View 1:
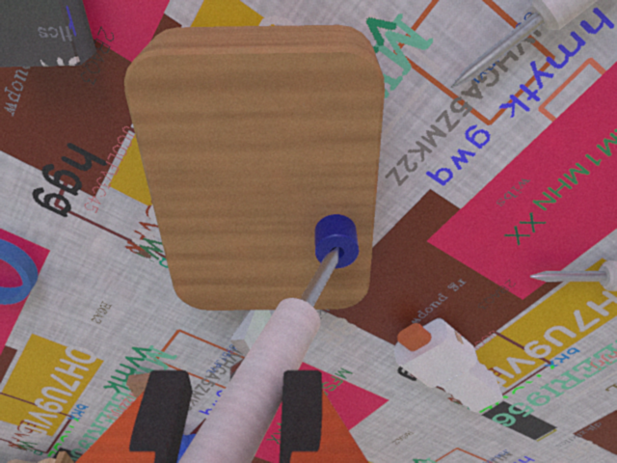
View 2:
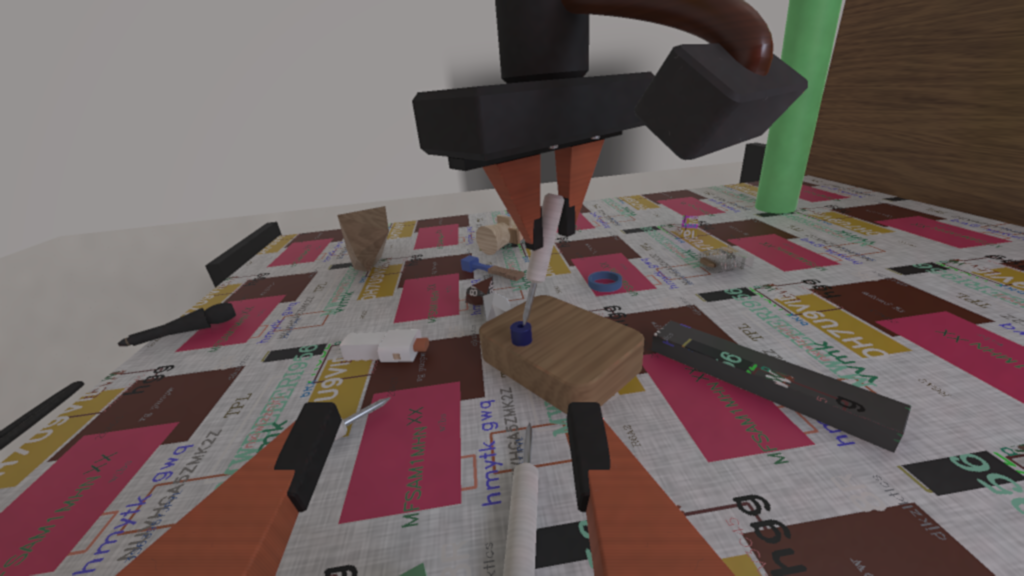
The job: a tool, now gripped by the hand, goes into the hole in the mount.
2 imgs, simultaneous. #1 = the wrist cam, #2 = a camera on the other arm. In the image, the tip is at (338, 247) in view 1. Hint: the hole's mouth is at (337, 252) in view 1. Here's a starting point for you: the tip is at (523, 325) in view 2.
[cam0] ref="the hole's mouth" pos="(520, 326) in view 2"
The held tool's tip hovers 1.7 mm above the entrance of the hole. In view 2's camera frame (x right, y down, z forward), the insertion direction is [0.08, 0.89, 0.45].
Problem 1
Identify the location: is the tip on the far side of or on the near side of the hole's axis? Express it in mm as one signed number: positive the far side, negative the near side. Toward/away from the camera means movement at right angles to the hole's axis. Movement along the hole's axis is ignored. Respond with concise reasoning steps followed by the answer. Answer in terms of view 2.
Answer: View 2: tip at (523, 325), hole at (520, 326)
View 1: tip at (338, 247), hole at (337, 252)
Let g be the gap along the axis, d the offset away from view 2's camera, and s the offset to the right in view 2
s ≈ 2.1 mm
In view 2 it looks 0.0 mm out along the axis: 0.85 g + 0.53 d = 0.0
In view 1 it looks 0.4 mm across the axis (right is positive): -0.72 d - 0.7 s = 0.4
Solving: g = 1.6 mm, d = -2.6 mm
So: -2.6

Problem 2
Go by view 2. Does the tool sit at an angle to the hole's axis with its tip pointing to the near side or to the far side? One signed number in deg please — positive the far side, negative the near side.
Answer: -13

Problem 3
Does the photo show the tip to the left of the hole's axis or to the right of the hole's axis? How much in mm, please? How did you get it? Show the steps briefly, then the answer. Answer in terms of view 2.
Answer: Tip at (523, 325), hole at (520, 326)
Gap along the axis ≈ 1.7 mm
Pushed straight in, it lands at (524, 328)
Its miss has a component of 3.2 px right
Scale that way ≈ 1.5 px/mm
Offset = 3.2 / 1.5 = 2.1 mm
So: 2.1 mm right

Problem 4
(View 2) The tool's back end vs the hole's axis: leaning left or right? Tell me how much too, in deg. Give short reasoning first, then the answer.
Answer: Tip at (523, 325)
50 mm back along its center line: (541, 252)
If it were straight, that would be at (518, 256)
The difference has a component of 23.8 px right
At about 1.61 px/mm, that's 23.8 / 1.61 = 14.8 mm
Its back end leans asin(14.8 / 50) = 17° that way, so its tip points left
So: 17 degrees right
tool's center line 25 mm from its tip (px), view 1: (309, 297)
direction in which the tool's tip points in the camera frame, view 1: [0.36, -0.53, 0.76]
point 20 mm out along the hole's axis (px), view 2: (518, 300)
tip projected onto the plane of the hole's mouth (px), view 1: (337, 244)
